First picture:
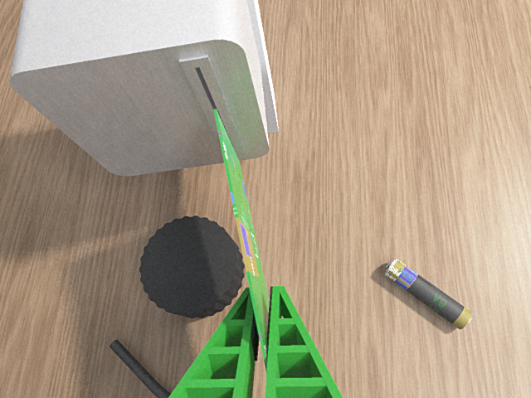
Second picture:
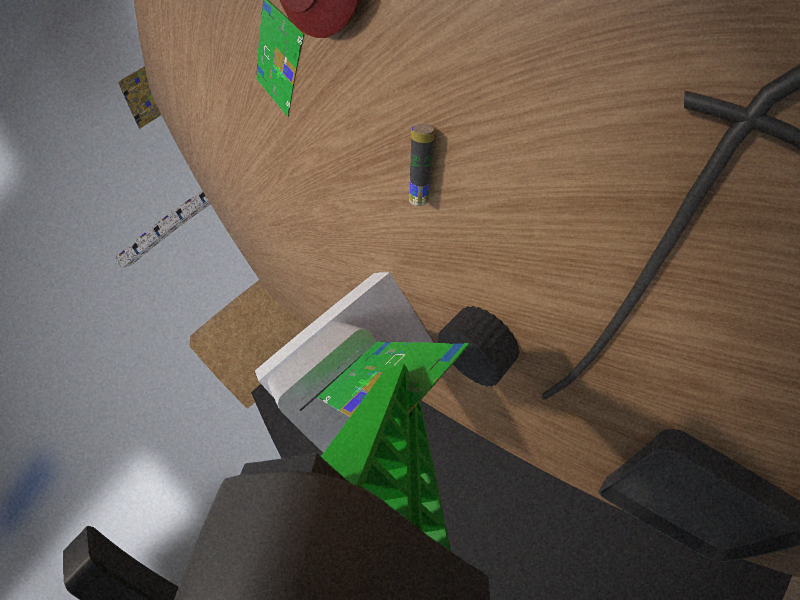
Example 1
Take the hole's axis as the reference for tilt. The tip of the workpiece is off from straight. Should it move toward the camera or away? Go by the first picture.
away
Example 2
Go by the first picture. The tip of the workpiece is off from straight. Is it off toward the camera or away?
toward
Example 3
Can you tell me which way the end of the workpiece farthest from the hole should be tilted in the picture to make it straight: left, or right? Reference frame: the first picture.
Left
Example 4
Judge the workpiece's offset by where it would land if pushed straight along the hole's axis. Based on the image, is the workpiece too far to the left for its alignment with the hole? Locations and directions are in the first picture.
No
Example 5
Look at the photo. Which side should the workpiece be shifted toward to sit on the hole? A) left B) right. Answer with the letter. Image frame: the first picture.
A
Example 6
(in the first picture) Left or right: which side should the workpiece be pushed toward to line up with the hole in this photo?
left
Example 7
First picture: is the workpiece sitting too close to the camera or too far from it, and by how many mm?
too far from the camera, 13 mm
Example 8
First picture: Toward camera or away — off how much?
13 mm away from the camera.
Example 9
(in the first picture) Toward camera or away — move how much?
13 mm toward the camera.
